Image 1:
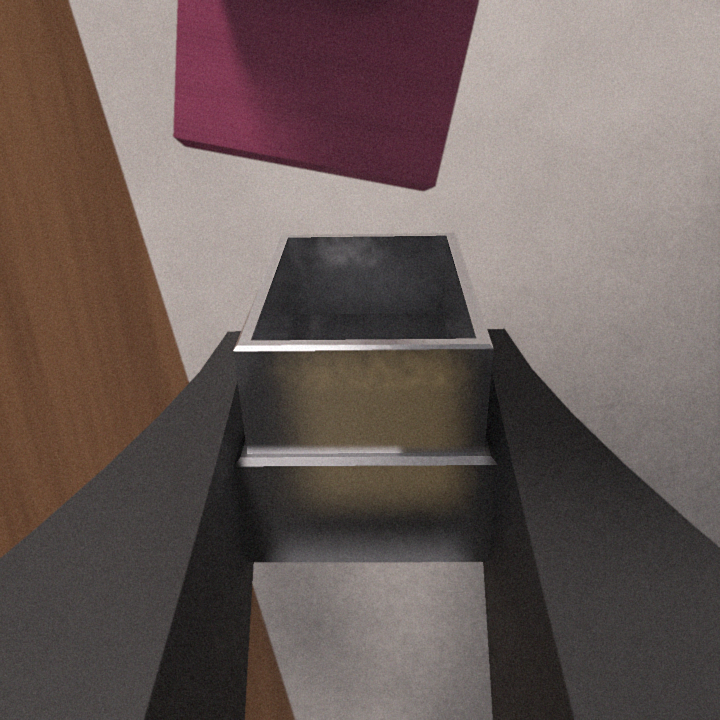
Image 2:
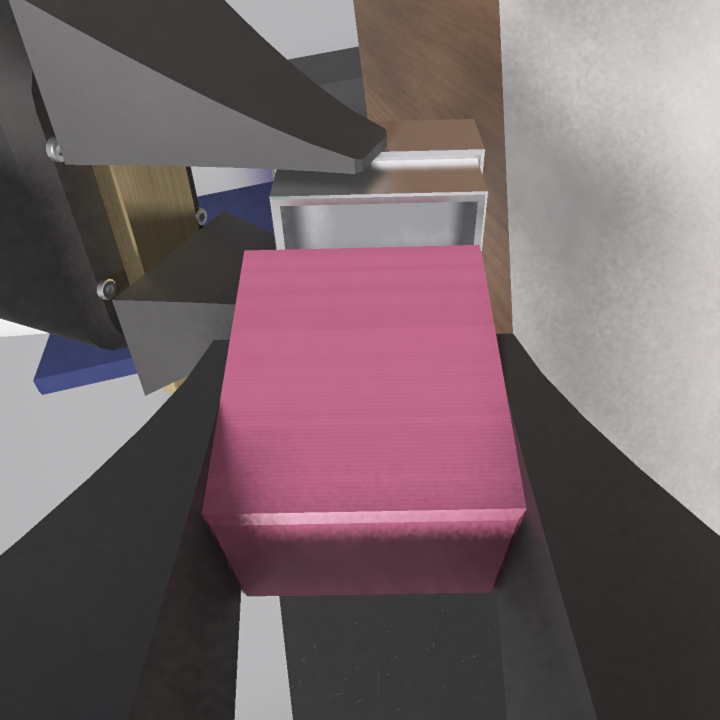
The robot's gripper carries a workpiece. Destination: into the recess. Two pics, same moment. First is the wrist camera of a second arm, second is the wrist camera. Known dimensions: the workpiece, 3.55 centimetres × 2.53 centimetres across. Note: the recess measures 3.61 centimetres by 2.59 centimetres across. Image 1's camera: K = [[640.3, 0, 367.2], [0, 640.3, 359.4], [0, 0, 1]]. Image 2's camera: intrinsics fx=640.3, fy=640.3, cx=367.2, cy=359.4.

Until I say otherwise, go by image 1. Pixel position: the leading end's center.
(319, 136)
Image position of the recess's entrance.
(365, 279)
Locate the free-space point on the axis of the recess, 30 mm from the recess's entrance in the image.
(360, 38)
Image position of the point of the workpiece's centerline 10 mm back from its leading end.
(332, 46)
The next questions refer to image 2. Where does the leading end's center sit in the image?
(364, 301)
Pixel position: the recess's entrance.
(379, 264)
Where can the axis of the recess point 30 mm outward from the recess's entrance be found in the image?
(382, 365)
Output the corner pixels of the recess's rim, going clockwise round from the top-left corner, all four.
(279, 206), (477, 201), (467, 316), (293, 320)
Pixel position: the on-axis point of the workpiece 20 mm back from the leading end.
(365, 400)
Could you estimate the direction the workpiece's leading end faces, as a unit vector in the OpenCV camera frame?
[-0.01, -0.78, 0.62]
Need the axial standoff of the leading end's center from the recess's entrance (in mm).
20
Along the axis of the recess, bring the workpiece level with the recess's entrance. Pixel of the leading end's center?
(364, 241)
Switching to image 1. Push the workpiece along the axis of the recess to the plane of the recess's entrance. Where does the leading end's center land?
(327, 287)
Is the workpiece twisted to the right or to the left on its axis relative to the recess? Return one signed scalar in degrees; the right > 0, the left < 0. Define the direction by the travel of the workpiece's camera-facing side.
0
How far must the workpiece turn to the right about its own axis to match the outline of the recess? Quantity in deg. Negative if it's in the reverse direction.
0
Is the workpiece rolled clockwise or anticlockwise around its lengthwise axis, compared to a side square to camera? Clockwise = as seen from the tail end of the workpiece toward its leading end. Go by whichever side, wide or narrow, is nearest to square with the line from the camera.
clockwise
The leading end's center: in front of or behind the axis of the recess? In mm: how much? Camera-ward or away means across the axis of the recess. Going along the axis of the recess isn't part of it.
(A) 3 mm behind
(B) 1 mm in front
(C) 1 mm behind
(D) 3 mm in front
D
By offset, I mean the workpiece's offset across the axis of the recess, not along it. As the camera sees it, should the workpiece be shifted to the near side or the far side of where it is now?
the far side
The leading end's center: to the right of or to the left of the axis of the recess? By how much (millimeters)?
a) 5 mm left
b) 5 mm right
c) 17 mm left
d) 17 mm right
a
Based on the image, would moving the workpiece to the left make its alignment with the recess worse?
Yes
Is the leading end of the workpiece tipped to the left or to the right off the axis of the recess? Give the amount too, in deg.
11 degrees left
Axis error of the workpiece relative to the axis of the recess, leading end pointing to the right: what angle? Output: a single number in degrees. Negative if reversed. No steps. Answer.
-11
